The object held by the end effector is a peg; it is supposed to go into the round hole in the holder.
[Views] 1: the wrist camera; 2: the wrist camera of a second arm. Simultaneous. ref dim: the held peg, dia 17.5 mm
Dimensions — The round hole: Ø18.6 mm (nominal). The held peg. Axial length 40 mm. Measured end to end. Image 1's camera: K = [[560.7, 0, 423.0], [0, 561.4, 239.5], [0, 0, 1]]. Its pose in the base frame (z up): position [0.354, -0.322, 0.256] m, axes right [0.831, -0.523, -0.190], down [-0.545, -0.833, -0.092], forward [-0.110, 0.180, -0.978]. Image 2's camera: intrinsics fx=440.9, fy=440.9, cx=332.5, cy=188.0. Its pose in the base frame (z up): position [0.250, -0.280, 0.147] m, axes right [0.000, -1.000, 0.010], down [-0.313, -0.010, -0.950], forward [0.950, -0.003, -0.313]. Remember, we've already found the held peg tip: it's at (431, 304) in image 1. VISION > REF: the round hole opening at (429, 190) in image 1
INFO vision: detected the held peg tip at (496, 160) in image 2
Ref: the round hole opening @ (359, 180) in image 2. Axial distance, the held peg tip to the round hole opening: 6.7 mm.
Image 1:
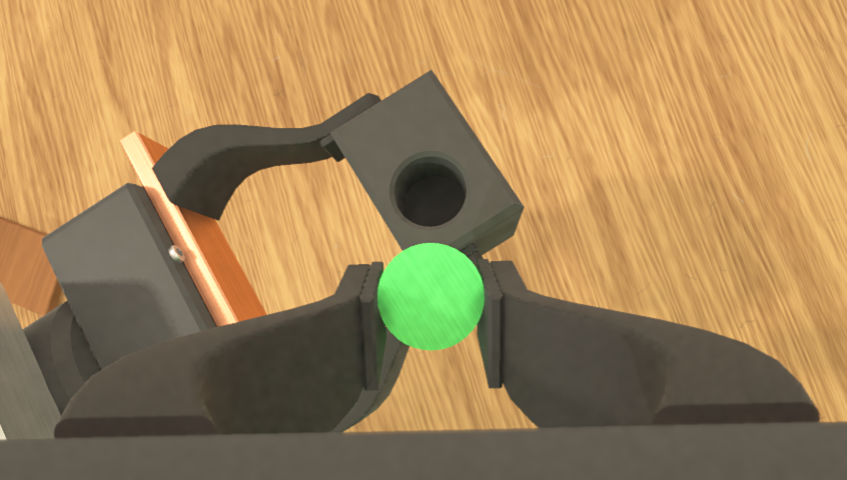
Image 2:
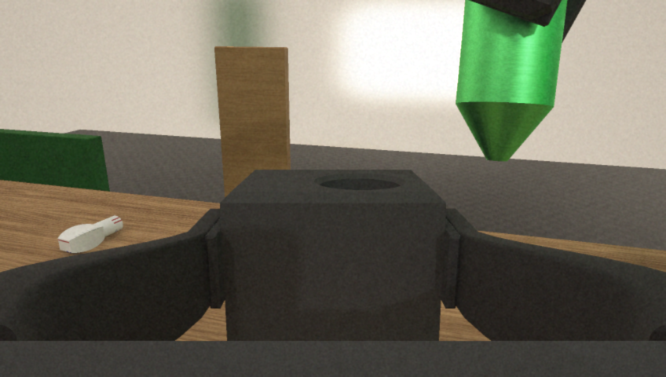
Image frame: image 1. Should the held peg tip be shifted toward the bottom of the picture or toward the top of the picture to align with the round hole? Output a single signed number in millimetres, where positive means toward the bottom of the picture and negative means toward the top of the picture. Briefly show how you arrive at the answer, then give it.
Leading end at (431, 304), round hole at (429, 190)
Gap along the axis ≈ 6.7 mm
Pushed straight in, it lands at (433, 306)
Its miss has a component of 116.1 px toward the bottom of the picture
Scale that way ≈ 3.95 px/mm
Offset = 116.1 / 3.95 = 29.4 mm
Answer: -29.4
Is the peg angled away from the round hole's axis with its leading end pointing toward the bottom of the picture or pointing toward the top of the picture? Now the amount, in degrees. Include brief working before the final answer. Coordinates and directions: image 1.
Leading end at (431, 304)
30 mm back along its center line: (430, 298)
If it were straight, that would be at (417, 296)
The difference has a component of 2.7 px toward the bottom of the picture
At about 5.53 px/mm, that's 2.7 / 5.53 = 0.5 mm
Its tail end leans asin(0.5 / 30) = 1° that way, so its leading end points toward the top of the picture
Answer: 1 deg up
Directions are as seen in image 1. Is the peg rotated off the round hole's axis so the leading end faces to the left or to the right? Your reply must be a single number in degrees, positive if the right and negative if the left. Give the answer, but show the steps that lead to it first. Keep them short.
Leading end at (431, 304)
30 mm back along its center line: (430, 298)
If it were straight, that would be at (417, 296)
The difference has a component of 13.3 px to the right
At about 5.49 px/mm, that's 13.3 / 5.49 = 2.4 mm
Its tail end leans asin(2.4 / 30) = 5° that way, so its leading end points to the left
Answer: -5
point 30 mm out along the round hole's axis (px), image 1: (417, 152)
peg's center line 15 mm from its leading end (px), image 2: (505, 81)
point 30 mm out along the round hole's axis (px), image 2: (361, 43)
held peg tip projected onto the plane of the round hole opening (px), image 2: (494, 194)
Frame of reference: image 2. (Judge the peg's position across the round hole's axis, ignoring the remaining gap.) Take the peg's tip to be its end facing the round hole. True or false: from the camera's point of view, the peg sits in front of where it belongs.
True
